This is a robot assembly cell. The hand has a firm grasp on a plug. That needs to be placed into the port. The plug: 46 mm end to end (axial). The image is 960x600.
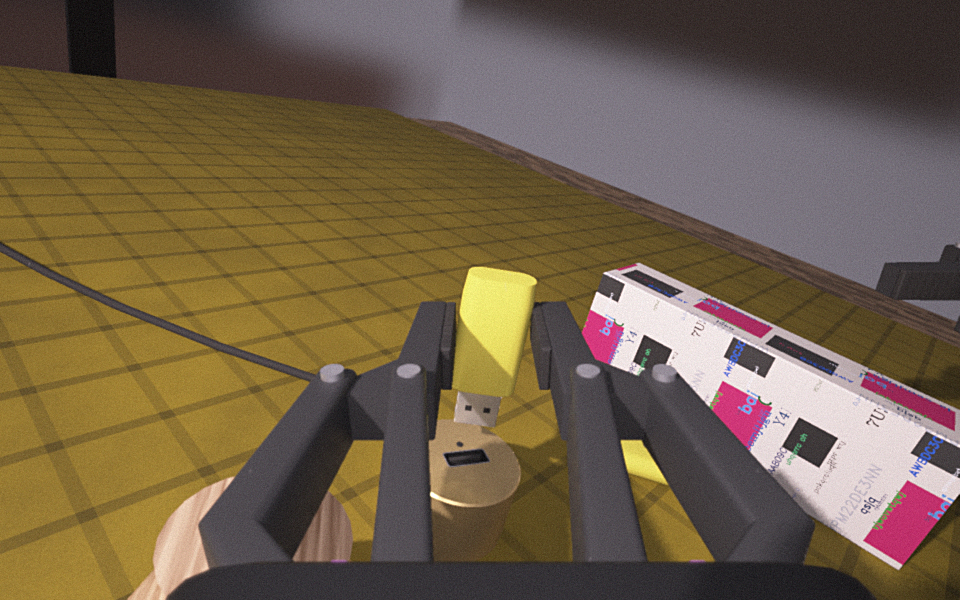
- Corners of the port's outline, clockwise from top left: (443, 453), (482, 449), (489, 461), (449, 466)
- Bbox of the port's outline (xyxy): [443, 449, 489, 466]
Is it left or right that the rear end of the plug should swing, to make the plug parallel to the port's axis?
Right
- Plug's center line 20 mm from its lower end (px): (485, 362)
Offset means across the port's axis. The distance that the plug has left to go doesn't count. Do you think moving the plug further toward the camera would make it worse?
No
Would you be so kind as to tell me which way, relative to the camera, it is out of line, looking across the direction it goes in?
Away from the camera
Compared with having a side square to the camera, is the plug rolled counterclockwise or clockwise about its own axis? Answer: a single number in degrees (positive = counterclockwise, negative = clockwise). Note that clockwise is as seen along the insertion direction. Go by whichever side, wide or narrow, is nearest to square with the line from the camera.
6.2
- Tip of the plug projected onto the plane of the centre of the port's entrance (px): (467, 445)
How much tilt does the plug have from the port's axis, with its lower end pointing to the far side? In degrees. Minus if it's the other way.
0.8
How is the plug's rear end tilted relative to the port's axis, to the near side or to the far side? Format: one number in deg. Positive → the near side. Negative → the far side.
0.8
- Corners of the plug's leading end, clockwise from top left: (454, 413), (494, 418), (494, 428), (453, 422)
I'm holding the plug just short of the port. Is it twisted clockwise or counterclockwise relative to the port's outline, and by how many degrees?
Clockwise, 24.3 degrees.
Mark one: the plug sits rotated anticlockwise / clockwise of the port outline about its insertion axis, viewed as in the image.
clockwise
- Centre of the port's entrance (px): (466, 457)
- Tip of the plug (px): (474, 420)
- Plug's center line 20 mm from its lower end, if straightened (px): (491, 363)
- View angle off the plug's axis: 53.1°
